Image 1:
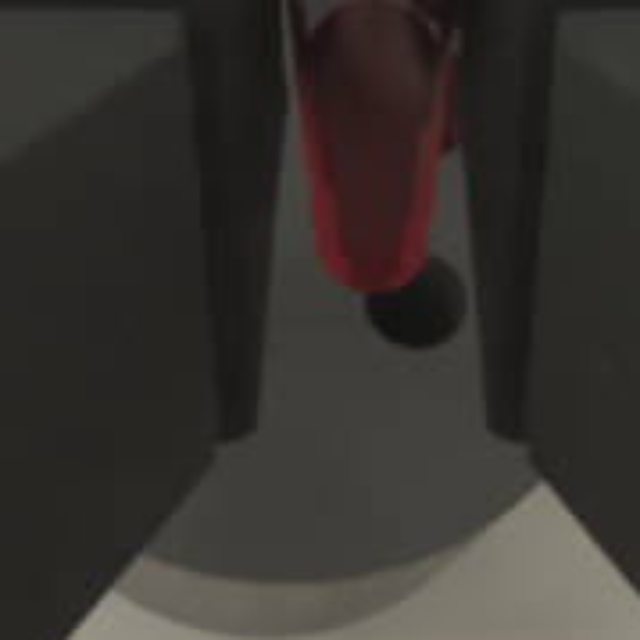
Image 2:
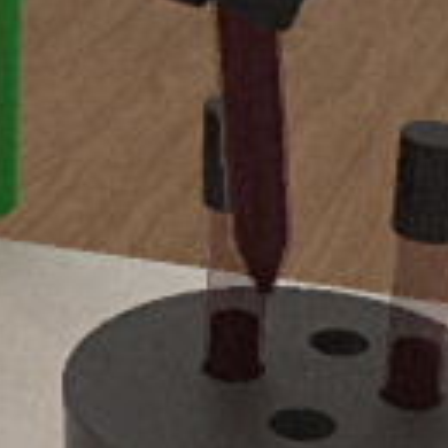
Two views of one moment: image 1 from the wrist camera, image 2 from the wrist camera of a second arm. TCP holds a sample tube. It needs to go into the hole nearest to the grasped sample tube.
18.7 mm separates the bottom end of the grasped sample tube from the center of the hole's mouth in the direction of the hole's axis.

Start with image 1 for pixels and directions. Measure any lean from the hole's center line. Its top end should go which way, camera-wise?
Away from the camera.
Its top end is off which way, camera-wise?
Toward the camera.
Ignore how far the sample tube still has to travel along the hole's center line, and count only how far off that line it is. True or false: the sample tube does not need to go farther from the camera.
False
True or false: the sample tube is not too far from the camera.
True
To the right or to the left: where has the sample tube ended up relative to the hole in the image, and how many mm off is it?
To the left, 5 mm
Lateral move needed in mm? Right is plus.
5 mm
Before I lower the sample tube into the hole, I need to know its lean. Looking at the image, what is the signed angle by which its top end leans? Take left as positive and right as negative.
5°
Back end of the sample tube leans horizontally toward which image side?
Left
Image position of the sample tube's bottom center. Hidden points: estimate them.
(371, 267)
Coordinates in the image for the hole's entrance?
(416, 299)
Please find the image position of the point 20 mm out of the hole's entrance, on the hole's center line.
(447, 225)
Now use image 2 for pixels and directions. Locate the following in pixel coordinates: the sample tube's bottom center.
(264, 297)
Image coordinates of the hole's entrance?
(303, 424)
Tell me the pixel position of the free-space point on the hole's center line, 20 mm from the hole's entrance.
(311, 301)
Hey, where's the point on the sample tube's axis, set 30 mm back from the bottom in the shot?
(251, 87)
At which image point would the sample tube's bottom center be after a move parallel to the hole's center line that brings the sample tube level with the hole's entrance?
(259, 411)
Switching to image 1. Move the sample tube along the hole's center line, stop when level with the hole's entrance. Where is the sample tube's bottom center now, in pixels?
(351, 333)
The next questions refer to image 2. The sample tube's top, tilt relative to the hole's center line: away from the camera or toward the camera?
away
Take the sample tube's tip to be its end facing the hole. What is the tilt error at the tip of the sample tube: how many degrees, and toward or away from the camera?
3° toward the camera
